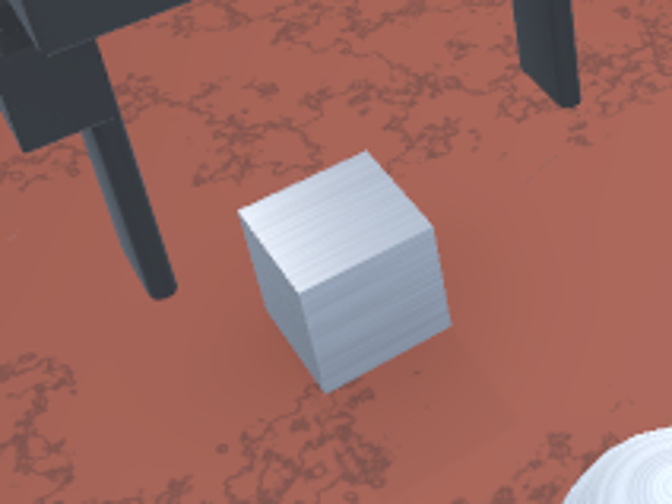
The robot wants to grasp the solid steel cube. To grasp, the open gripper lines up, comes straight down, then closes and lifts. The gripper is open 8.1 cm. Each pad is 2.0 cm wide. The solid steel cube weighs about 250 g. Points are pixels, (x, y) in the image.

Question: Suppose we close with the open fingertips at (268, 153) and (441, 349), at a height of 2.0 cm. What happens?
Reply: It's held firmly, and lifts cleanly.
